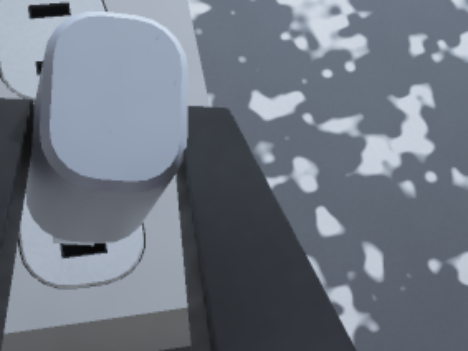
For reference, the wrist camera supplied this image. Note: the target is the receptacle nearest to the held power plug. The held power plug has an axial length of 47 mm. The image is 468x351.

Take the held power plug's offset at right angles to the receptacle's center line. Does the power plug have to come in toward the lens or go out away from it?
out
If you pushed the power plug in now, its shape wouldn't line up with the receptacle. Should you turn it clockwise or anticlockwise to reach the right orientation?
Turn it anticlockwise.
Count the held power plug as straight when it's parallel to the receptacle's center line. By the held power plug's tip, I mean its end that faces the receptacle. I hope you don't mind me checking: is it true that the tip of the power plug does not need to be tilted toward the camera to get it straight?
No
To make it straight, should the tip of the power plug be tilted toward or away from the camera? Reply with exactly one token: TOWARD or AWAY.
TOWARD
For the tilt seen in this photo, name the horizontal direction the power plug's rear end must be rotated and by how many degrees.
Left, 6°
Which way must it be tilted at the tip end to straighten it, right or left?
right
